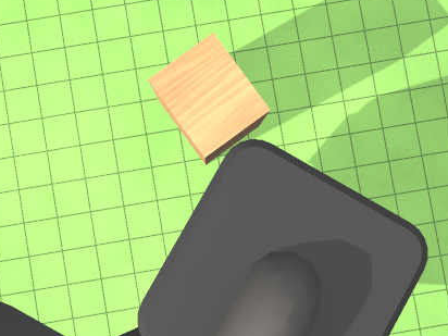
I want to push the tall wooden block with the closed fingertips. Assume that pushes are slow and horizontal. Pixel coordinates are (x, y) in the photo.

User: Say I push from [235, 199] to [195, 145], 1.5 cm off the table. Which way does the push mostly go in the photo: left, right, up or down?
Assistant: up

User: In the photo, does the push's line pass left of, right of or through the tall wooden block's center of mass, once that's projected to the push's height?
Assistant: Left of it

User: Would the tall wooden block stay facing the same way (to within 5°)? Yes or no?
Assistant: No
